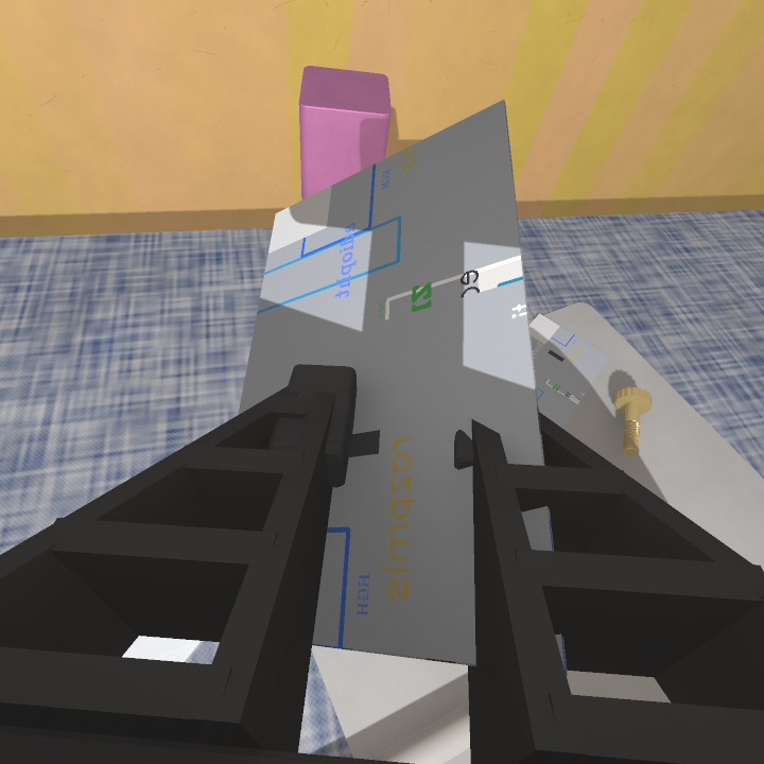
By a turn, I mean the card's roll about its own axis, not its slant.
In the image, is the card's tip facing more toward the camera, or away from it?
Away

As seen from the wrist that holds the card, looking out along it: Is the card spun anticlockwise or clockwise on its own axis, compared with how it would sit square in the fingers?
Anticlockwise

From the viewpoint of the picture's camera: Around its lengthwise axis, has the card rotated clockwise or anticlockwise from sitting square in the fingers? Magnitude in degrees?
Anticlockwise, 30°
